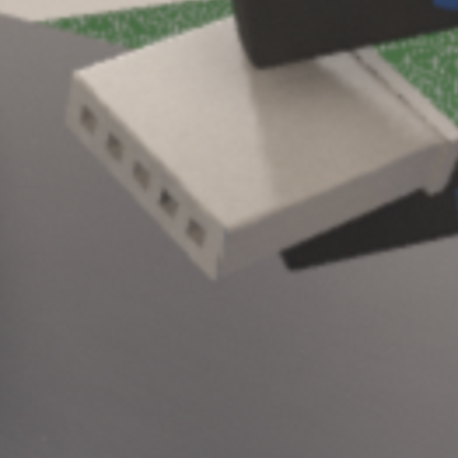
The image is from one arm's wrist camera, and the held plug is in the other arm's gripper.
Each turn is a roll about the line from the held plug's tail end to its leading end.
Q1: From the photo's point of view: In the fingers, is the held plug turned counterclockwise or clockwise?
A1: Clockwise
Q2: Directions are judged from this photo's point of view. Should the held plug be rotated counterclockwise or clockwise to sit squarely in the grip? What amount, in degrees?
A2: 29 degrees counterclockwise
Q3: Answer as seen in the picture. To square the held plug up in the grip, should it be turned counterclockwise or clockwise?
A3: Counterclockwise
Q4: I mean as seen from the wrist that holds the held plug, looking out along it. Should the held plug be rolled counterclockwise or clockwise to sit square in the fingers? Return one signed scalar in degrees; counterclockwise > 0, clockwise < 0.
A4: -29
